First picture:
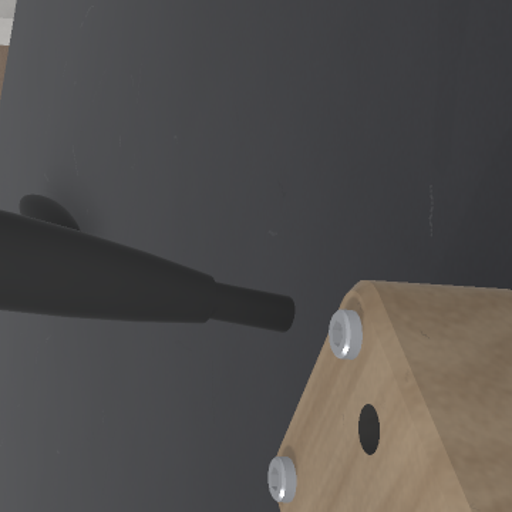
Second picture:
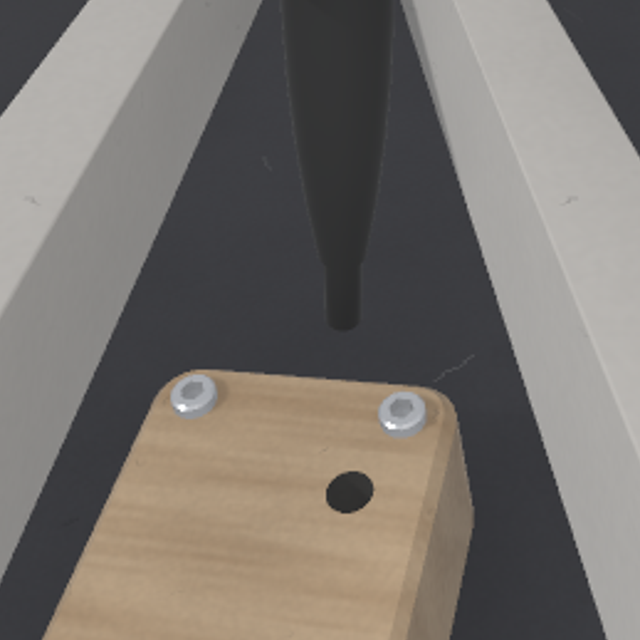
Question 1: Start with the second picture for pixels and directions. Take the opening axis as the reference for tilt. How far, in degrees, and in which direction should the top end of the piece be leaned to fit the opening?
8° to the left
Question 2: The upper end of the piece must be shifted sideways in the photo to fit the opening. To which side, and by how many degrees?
Left, 8°
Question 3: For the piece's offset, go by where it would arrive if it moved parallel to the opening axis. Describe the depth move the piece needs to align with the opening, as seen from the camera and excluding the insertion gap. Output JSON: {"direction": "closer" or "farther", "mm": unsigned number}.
{"direction": "closer", "mm": 23}
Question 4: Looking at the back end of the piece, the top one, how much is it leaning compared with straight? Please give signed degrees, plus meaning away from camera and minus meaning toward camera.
-3°
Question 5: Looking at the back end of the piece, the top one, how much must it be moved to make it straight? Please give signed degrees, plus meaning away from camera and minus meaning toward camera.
+3°
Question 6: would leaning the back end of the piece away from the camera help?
yes
